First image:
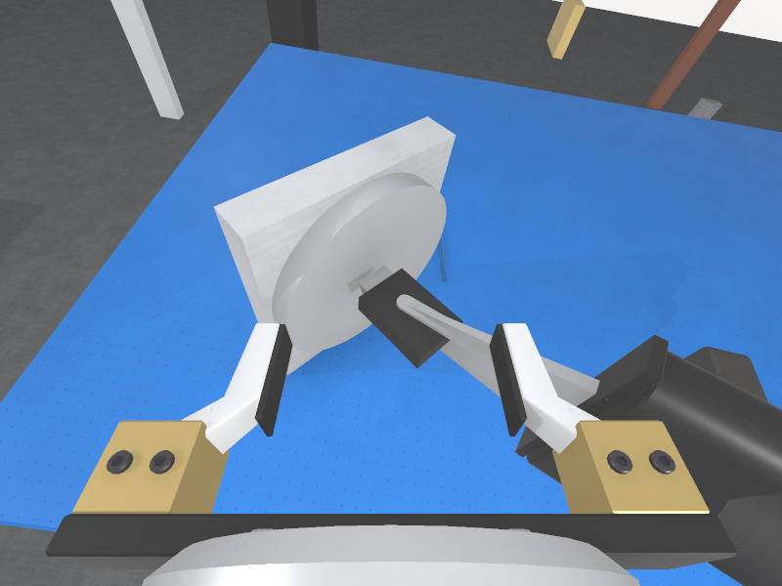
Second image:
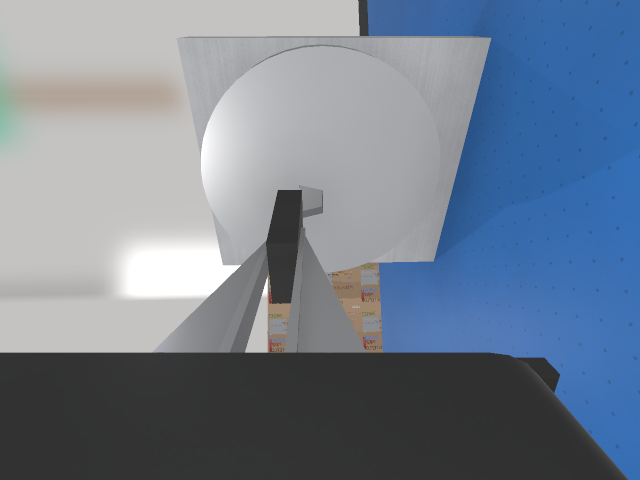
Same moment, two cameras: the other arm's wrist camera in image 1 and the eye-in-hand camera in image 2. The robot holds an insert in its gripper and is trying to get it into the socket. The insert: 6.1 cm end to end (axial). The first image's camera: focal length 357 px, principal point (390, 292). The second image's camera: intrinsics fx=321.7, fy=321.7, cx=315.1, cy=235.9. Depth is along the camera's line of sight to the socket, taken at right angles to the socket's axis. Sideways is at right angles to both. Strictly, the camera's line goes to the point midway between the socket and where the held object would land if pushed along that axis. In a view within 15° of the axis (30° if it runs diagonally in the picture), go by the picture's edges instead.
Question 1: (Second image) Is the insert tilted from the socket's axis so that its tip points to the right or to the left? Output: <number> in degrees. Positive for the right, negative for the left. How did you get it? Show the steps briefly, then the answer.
Tip at (292, 209)
50 mm back along its center line: (285, 261)
If it were straight, that would be at (289, 260)
The difference has a component of 3.3 px to the left
At about 2.1 px/mm, that's 3.3 / 2.1 = 1.6 mm
Its back end leans asin(1.6 / 50) = 2° that way, so its tip points to the right
=> +2

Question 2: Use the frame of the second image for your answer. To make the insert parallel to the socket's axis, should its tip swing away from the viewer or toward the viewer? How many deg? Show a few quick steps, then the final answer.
Tip at (292, 209)
50 mm back along its center line: (285, 261)
If it were straight, that would be at (289, 260)
The difference has a component of 0.1 px away from the viewer
At about 1.66 px/mm, that's 0.1 / 1.66 = 0.1 mm
Its back end leans asin(0.1 / 50) = 0° that way
=> 0°

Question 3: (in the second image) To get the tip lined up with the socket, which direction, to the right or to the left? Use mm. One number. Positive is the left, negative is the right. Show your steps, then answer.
Tip at (292, 209), socket at (311, 202)
Gap along the axis ≈ 9.3 mm
Pushed straight in, it lands at (292, 202)
Its miss has a component of 19.0 px to the left
Scale that way ≈ 1.59 px/mm
Offset = 19.0 / 1.59 = 11.9 mm
=> -11.9
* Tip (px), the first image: (370, 279)
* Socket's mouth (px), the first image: (360, 281)
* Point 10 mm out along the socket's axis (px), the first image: (370, 290)
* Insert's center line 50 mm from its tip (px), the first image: (427, 332)
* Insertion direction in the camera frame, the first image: [-0.68, -0.65, 0.35]
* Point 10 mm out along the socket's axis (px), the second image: (311, 209)
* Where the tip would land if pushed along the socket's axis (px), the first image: (361, 270)
